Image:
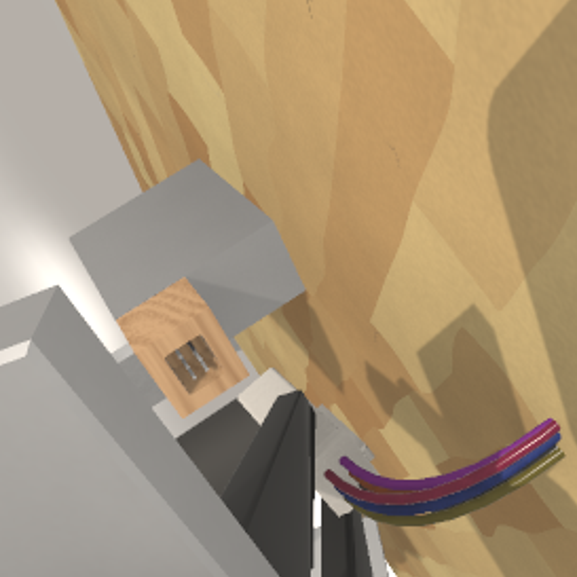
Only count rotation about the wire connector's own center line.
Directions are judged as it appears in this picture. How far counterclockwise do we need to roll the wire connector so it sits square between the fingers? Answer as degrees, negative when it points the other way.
-7.0
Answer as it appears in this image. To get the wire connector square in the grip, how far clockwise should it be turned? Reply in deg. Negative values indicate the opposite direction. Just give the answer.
7.0
